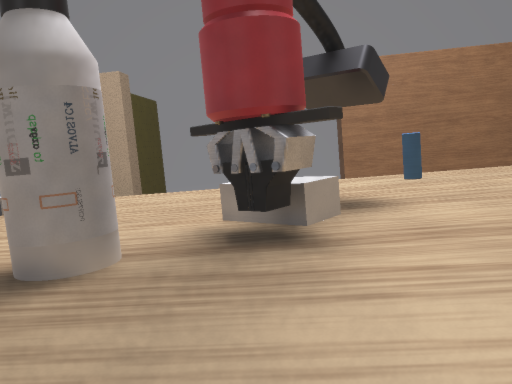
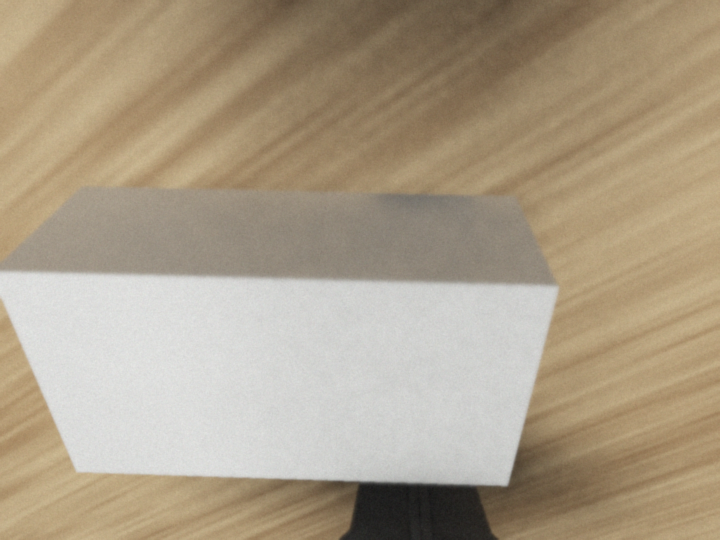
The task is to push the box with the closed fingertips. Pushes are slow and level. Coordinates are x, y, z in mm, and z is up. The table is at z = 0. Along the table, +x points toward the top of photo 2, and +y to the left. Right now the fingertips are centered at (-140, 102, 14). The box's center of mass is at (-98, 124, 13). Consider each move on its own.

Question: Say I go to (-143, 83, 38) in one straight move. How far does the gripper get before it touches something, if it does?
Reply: All the way

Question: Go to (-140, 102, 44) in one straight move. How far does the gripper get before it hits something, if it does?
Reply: All the way

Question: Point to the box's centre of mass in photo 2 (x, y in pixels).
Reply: (294, 335)

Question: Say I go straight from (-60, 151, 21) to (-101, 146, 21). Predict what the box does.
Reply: It slides, and turns counterclockwise by about 35° (seen from above).

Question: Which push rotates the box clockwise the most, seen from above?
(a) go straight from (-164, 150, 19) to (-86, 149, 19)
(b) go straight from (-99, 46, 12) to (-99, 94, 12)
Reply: (a)

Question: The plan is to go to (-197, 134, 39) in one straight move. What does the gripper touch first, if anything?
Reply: The bottle

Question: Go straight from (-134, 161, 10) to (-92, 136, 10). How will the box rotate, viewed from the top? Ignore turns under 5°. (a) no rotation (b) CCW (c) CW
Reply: c

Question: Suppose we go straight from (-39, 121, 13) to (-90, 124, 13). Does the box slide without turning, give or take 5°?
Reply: Yes.

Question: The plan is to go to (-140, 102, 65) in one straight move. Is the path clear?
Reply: Yes.

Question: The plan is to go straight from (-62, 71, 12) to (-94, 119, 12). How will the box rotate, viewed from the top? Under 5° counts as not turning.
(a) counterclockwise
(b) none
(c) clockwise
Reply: c

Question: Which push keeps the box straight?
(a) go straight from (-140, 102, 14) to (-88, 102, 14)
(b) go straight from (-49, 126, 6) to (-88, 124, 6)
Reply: (b)
